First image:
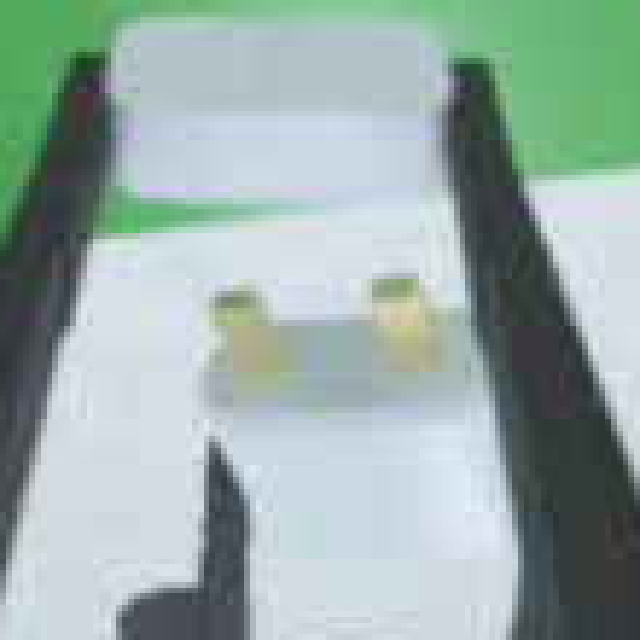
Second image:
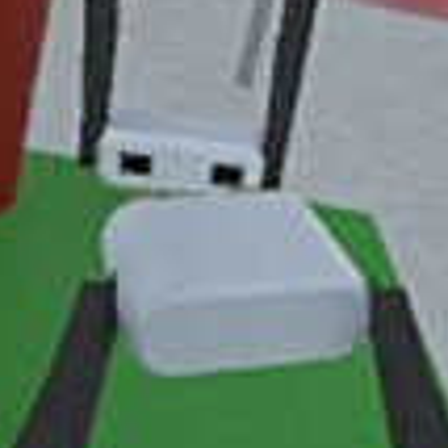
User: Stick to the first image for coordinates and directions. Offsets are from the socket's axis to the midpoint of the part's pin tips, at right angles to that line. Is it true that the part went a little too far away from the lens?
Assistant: No
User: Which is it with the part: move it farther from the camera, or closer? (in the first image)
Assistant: Move it farther from the camera, 3.1 mm.
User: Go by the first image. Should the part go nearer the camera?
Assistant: No
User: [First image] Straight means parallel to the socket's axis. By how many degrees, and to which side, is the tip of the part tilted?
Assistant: 16.2° to the left
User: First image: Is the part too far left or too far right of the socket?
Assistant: right
